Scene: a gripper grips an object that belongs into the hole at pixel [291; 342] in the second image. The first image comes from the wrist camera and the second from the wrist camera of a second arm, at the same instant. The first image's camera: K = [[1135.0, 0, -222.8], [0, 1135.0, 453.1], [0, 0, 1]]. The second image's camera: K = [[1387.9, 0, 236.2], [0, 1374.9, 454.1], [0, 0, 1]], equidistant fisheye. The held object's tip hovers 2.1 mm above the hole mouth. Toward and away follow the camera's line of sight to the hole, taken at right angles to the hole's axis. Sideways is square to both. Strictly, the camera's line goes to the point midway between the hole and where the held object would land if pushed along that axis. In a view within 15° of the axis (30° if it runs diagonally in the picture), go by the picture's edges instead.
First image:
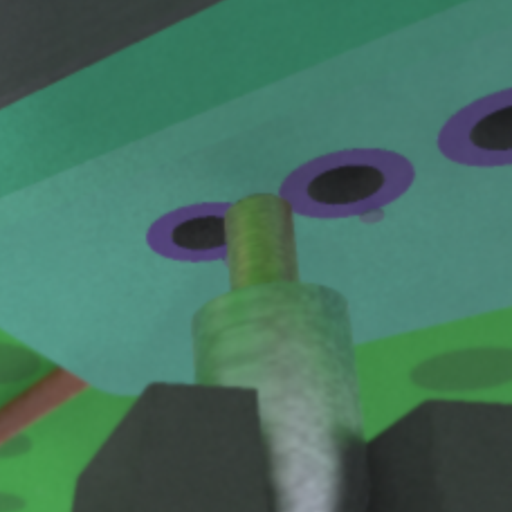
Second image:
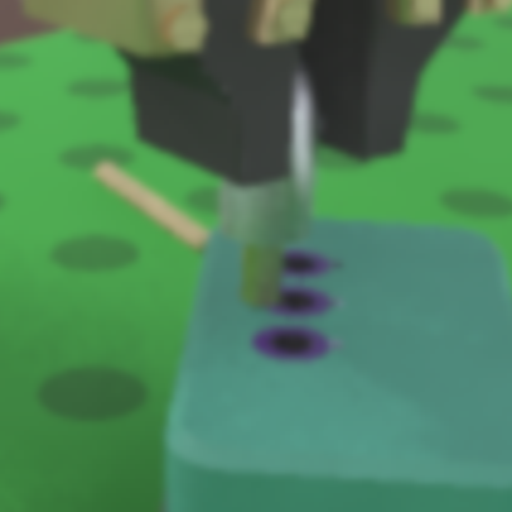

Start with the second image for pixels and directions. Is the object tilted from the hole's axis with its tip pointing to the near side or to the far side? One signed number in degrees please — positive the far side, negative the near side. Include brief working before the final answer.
If it were straight, the object would be seen about 64° from end-on
It's seen about 65° from end-on
Its rear end leans 65 - 64 = 1° to the far side, so its tip points to the near side
Final answer: -1
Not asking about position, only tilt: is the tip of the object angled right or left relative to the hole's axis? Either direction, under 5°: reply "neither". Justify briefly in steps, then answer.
Tip at (259, 303)
10 mm back along its center line: (264, 235)
If it were straight, that would be at (262, 236)
The difference has a component of 1.7 px right
At about 7.56 px/mm, that's 1.7 / 7.56 = 0.2 mm
Its rear end leans asin(0.2 / 10) = 1° that way, so its tip points left
Final answer: neither
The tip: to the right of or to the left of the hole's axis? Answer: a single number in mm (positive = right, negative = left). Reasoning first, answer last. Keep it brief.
Tip at (259, 303), hole at (291, 342)
Gap along the axis ≈ 2.1 mm
Pushed straight in, it lands at (258, 317)
Its miss has a component of 33.9 px left
Scale that way ≈ 7.47 px/mm
Offset = 33.9 / 7.47 = 4.5 mm
Final answer: -4.5
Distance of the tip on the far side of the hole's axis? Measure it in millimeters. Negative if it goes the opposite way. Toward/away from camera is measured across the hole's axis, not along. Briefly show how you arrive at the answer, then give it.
The second image: tip at (259, 303), hole at (291, 342)
The first image: tip at (257, 205), hole at (204, 233)
Let g be the gap along the axis, d the offset away from the second image's camera, and s the offset to the right in the second image
s ≈ -4.5 mm
In the second image it looks 5.2 mm out along the axis: 0.89 g + 0.46 d + 0.01 s = 5.2
In the first image it looks 4.4 mm across the axis (right is positive): 0.89 d + 0.45 s = 4.4
Solving: g = 2.2 mm, d = 7.2 mm
Final answer: 7.2
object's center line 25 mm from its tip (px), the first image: (282, 473)
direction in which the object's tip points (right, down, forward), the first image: [0.06, -0.94, 0.35]
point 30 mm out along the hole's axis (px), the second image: (304, 128)
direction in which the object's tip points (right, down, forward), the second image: [-0.06, 0.86, 0.51]
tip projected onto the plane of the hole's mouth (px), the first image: (255, 184)
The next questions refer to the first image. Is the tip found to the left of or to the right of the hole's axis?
right
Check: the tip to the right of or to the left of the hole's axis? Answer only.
right
